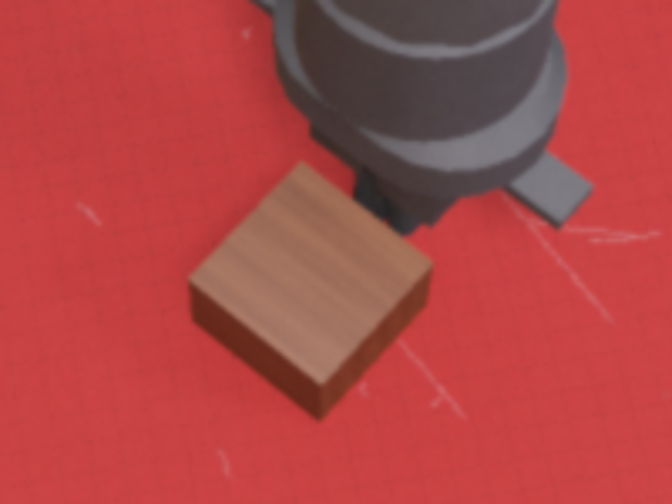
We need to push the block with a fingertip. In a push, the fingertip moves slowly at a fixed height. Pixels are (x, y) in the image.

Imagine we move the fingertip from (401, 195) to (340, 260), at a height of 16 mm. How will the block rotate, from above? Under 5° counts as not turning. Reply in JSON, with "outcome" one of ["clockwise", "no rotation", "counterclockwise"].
{"outcome": "no rotation"}
